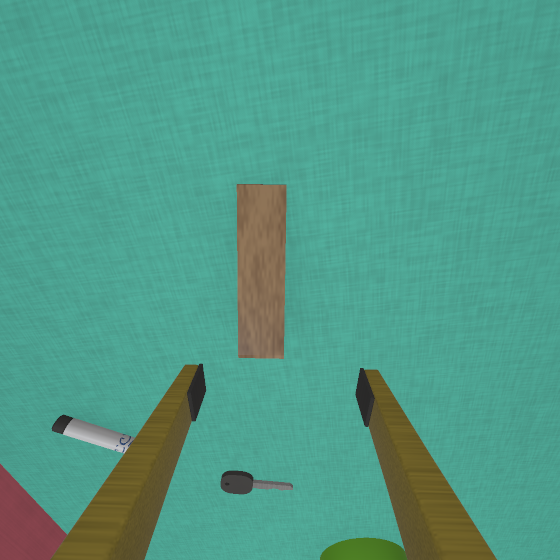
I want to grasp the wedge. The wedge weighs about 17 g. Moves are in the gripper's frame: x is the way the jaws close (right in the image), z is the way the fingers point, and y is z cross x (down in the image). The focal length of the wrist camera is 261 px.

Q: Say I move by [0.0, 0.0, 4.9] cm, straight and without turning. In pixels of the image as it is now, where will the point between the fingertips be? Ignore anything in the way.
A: [282, 320]

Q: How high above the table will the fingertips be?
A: -1.0 cm

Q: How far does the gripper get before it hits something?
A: About 4.0 cm
